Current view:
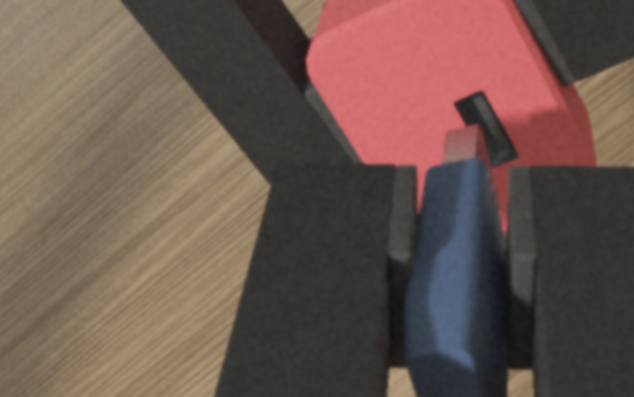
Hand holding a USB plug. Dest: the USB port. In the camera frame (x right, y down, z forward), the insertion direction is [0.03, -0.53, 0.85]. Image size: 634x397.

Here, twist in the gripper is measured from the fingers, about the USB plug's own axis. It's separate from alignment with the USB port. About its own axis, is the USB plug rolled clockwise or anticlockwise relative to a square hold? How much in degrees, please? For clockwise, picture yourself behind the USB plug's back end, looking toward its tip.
anticlockwise, 14°
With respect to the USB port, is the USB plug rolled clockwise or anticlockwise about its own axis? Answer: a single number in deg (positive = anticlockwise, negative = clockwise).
-13
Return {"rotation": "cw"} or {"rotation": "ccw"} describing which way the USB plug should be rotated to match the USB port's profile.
{"rotation": "ccw"}
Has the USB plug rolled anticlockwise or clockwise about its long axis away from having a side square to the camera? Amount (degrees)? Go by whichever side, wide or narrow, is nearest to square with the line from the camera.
anticlockwise, 18°
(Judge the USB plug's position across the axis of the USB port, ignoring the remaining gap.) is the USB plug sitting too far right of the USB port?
no
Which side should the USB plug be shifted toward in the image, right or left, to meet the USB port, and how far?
Right, 1.8 mm
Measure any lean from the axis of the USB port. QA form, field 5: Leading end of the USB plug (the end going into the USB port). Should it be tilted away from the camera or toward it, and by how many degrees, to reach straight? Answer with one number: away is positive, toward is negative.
-2°
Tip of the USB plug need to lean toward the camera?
Yes
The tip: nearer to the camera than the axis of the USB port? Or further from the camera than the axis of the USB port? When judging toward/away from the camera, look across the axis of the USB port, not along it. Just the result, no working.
nearer
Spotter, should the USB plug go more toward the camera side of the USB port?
No
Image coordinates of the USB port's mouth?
[486, 130]
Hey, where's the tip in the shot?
[473, 167]
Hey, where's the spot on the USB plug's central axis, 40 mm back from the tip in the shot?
[456, 365]
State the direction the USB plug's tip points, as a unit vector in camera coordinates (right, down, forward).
[0.07, -0.50, 0.87]
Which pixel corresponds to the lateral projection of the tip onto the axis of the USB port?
[486, 193]
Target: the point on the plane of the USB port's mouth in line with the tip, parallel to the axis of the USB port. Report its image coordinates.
[474, 105]
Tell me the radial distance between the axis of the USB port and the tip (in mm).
4.3 mm
